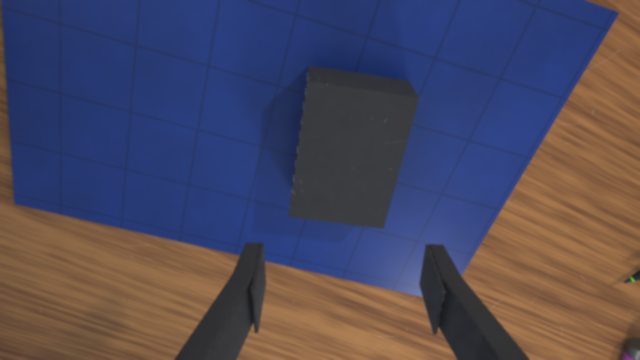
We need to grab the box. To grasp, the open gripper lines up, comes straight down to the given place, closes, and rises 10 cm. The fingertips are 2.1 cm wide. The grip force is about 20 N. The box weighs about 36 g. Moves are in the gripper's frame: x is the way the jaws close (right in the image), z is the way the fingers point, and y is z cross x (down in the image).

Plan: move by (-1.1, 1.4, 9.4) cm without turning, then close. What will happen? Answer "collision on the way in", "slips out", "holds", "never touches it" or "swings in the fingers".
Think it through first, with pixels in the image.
Open fingertips: (266, 178) and (369, 179)
Their height above the table: 1.3 cm
Way in: a finger hits the box at (376, 178).
Answer: collision on the way in

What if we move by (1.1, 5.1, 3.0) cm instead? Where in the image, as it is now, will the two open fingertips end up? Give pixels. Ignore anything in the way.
(298, 300) and (419, 301)

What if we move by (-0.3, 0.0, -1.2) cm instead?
(252, 283) and (419, 285)

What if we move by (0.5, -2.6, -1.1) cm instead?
(271, 226) and (451, 227)
